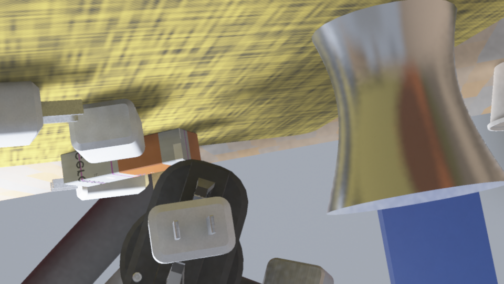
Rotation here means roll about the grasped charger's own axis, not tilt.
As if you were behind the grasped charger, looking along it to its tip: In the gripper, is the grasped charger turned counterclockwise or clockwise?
clockwise
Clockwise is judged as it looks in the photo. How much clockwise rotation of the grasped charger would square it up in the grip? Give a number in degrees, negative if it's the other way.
+26
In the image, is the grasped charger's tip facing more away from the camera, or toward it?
toward
